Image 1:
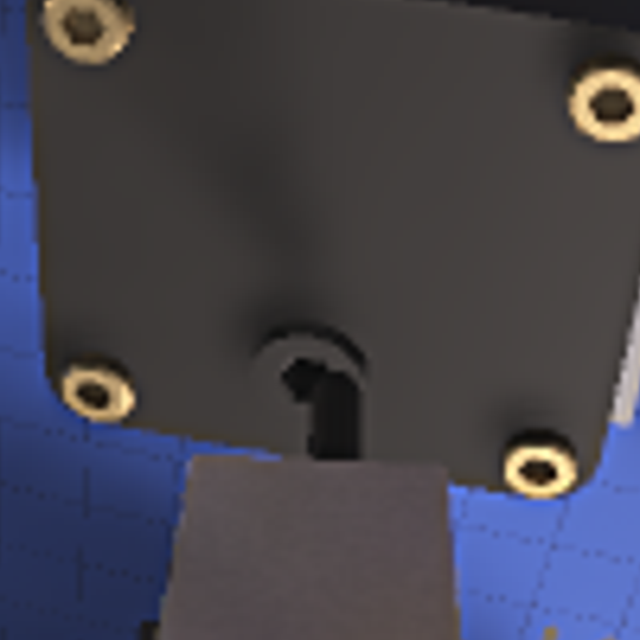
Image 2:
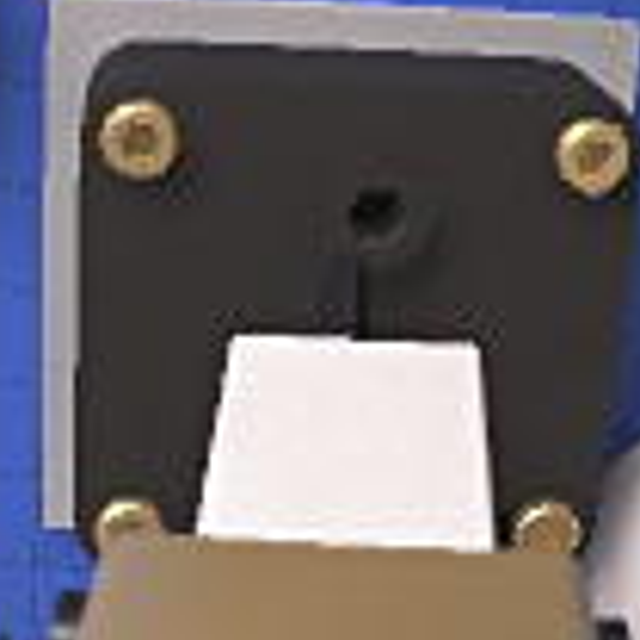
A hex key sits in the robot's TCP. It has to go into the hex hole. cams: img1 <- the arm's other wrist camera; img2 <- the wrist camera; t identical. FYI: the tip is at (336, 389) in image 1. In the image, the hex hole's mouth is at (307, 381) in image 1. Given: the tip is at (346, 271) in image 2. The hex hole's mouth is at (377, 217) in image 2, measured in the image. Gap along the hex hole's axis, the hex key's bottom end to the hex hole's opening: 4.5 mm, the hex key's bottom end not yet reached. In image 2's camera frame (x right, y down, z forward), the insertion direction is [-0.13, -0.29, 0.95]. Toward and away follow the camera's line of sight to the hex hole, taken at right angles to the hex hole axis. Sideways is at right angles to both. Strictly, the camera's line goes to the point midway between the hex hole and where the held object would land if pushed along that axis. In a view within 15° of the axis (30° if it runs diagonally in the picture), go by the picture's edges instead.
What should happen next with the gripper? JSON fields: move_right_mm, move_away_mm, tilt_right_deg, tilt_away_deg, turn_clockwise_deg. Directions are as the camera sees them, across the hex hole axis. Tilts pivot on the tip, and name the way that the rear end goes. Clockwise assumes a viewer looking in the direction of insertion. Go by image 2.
{"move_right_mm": 4.5, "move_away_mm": -1.9, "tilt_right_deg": 12, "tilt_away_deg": -7, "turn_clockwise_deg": 2}
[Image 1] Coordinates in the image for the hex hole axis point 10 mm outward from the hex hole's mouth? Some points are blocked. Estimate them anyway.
(285, 458)
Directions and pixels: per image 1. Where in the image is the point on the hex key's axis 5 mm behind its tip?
(335, 420)
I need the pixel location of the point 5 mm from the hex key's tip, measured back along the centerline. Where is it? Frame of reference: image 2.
(344, 301)
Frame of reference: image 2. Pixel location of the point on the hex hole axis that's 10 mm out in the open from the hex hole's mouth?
(394, 252)
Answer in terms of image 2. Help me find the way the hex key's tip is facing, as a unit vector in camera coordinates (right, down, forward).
[0.03, -0.47, 0.88]
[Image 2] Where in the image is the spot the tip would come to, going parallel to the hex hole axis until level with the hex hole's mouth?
(340, 255)
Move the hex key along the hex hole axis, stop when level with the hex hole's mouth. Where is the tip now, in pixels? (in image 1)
(345, 356)
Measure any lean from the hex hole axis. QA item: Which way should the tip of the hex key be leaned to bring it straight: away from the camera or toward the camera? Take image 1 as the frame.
The tip should be leaned 13° toward the camera.
